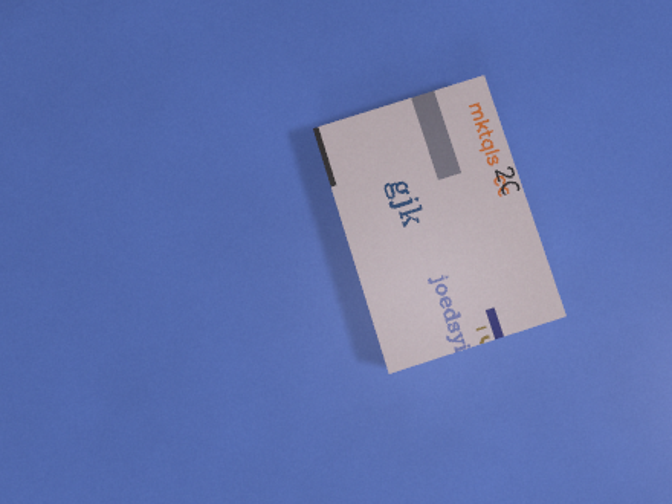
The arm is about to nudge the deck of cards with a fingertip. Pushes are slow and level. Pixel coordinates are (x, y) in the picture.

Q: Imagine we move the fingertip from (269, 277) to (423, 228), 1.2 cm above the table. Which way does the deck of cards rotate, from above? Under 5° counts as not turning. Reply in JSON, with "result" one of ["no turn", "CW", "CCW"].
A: {"result": "no turn"}
